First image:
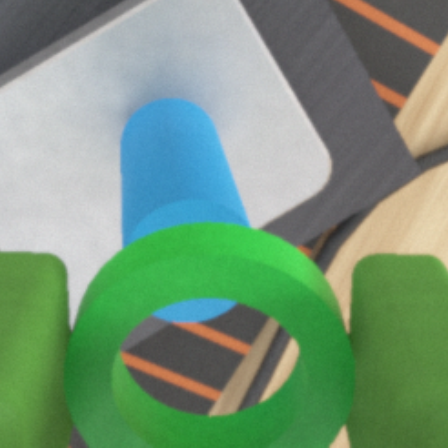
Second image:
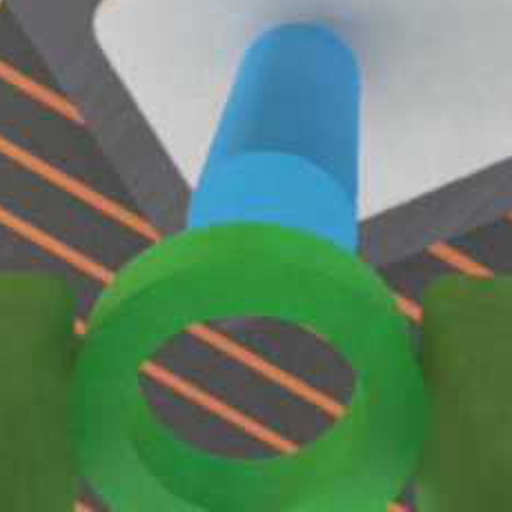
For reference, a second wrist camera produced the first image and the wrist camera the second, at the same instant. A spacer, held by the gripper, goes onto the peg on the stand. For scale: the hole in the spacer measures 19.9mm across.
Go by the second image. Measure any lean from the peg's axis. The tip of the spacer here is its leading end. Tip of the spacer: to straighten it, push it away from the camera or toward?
Toward
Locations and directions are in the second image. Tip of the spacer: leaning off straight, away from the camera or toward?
Away
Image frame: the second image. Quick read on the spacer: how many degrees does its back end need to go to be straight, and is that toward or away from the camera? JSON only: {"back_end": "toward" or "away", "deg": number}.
{"back_end": "away", "deg": 3}
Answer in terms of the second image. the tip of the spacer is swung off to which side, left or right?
left
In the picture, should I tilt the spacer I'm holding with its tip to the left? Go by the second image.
No
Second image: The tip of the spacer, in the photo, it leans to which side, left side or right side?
left
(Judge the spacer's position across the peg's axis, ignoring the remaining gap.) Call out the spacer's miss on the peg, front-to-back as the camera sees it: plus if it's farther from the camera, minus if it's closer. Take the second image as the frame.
+2 mm
